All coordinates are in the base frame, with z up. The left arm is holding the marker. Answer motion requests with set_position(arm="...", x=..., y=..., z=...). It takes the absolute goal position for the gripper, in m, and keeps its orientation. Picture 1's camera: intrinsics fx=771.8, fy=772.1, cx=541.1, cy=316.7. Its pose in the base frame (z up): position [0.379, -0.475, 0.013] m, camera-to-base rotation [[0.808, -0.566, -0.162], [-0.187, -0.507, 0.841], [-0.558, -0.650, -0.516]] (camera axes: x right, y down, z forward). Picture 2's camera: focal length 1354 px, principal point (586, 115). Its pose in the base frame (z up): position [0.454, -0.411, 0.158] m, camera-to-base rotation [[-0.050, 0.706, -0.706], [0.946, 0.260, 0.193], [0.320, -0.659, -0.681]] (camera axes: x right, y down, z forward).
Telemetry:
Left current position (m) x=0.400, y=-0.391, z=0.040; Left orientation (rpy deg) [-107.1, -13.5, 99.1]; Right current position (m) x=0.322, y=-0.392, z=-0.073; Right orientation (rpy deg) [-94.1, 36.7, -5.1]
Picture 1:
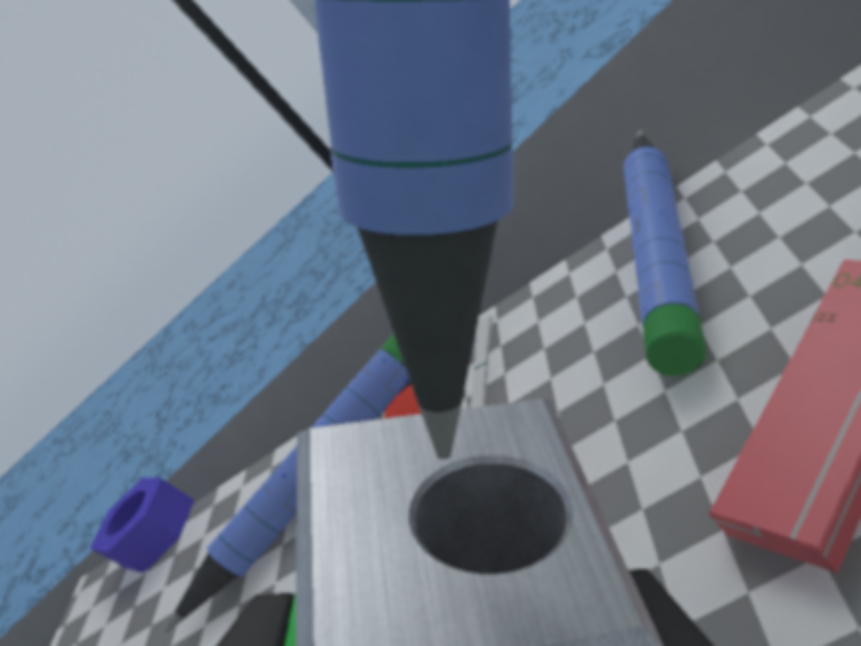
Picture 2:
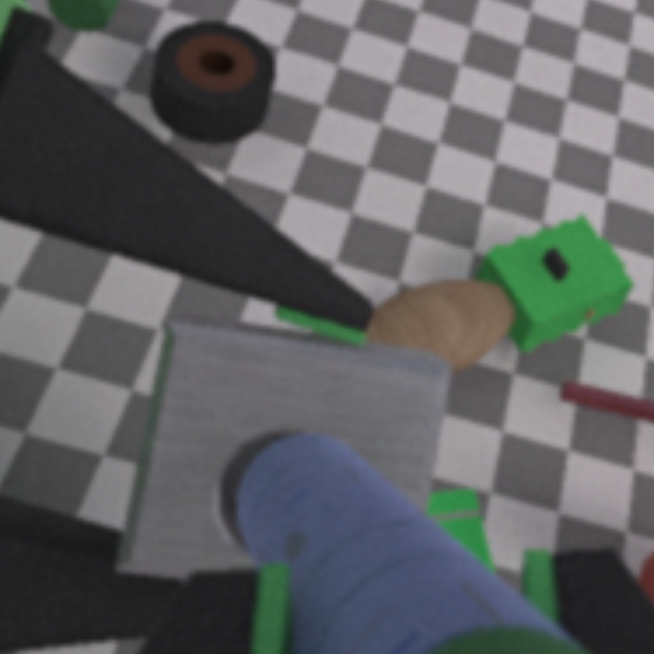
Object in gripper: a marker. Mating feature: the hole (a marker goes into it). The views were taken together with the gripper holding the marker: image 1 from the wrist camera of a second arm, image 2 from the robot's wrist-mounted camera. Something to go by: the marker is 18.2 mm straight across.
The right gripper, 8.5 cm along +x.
set_position(arm="right", x=0.407, y=-0.392, z=-0.073)
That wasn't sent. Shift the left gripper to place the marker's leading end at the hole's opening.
set_position(arm="left", x=0.398, y=-0.389, z=0.027)
